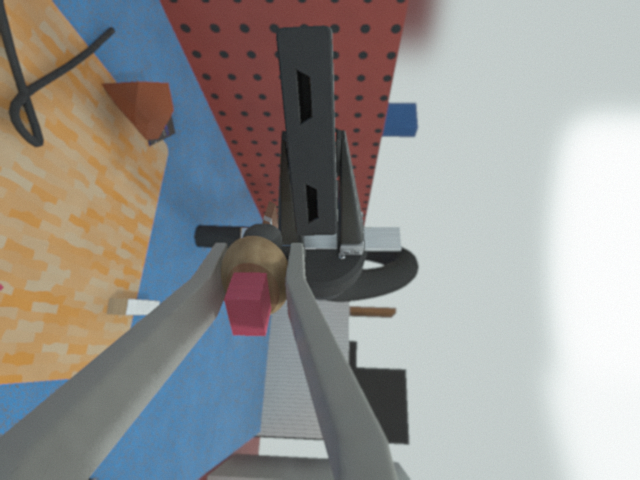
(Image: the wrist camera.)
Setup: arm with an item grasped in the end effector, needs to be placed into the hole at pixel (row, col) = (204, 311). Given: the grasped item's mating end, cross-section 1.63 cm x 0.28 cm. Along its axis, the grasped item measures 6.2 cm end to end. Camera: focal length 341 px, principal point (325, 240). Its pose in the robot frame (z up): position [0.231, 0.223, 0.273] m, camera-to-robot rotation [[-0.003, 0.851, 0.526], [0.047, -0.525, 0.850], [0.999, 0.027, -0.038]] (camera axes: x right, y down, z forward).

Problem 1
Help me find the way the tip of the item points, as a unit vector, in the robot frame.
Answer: [-0.08, 1.00, -0.02]
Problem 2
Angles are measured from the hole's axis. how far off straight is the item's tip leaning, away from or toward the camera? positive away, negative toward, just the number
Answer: -4°
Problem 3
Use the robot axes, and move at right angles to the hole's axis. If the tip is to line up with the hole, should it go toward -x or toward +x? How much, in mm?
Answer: 4.7 mm -x
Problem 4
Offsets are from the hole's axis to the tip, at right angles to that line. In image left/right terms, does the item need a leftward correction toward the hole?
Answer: No
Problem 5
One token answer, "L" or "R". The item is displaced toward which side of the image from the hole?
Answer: L
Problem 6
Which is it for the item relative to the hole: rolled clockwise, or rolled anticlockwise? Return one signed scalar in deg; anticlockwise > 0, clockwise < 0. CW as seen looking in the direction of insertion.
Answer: -2
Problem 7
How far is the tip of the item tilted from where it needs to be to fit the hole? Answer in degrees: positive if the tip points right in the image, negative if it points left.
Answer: -2°
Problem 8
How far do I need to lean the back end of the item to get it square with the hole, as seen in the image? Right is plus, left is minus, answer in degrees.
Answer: -2°
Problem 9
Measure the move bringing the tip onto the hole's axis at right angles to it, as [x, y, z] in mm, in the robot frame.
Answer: [-4.7, 0.3, 17.5]
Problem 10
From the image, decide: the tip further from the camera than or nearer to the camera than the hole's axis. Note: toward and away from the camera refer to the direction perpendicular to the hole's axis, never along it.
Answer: further
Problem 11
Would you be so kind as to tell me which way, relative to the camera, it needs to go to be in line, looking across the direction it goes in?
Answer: Toward the camera
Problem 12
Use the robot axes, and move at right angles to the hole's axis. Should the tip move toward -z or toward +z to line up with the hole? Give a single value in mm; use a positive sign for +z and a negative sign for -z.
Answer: 17.5
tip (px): (274, 215)
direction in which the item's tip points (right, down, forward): [0.02, -0.59, 0.81]
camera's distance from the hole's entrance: 15.9 cm
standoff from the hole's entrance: 2.8 mm
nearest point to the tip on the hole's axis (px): (311, 207)
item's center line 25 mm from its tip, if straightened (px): (264, 244)
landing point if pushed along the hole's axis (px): (275, 212)
